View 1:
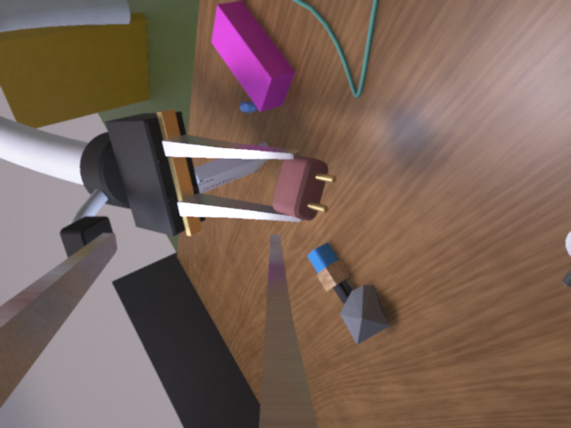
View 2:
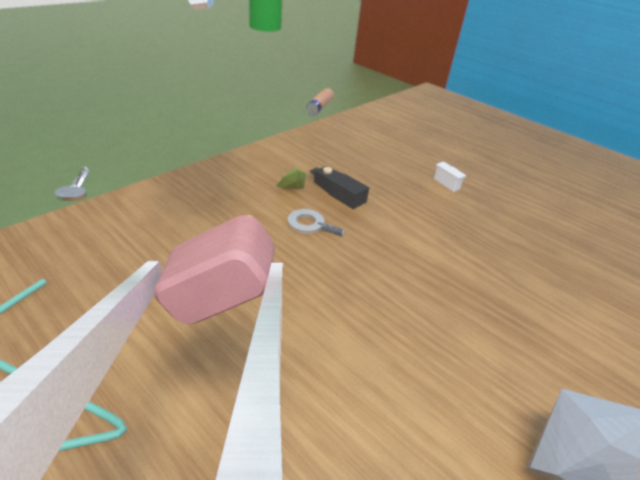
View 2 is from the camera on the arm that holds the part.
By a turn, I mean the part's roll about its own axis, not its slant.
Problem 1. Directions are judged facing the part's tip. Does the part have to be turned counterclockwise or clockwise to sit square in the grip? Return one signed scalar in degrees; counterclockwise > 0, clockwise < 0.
29
